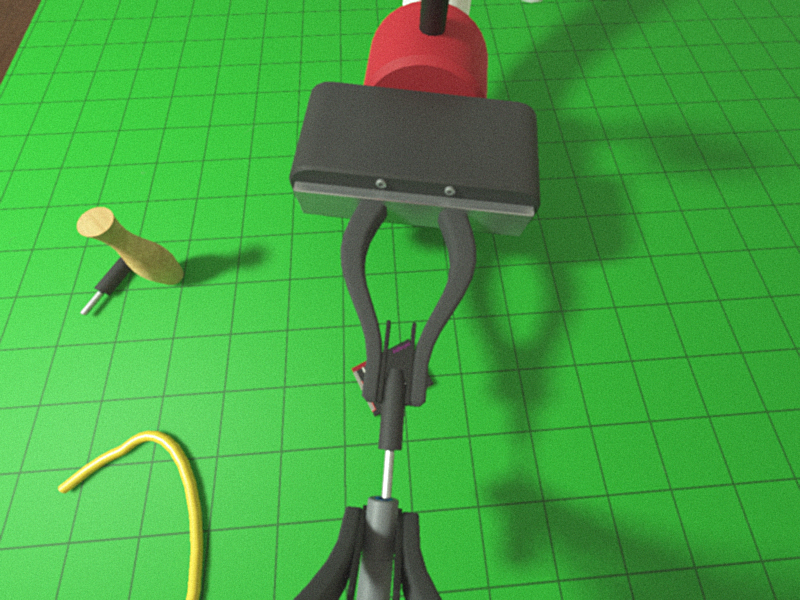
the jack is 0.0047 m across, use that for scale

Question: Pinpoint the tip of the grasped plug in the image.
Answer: (386, 498)

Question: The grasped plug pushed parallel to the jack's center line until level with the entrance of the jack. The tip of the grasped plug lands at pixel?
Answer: (386, 499)

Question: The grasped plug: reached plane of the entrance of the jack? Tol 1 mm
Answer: yes

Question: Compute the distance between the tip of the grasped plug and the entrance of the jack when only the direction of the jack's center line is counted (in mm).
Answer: 0.4 mm

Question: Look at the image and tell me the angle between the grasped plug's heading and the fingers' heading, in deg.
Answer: 2°

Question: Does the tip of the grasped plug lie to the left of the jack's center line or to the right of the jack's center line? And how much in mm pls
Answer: right, 1.1 mm

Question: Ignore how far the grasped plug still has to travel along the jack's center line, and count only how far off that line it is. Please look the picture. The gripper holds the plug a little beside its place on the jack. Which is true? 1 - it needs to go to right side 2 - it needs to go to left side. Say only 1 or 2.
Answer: 2

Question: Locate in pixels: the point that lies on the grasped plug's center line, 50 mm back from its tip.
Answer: (395, 371)

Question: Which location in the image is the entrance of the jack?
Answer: (383, 498)
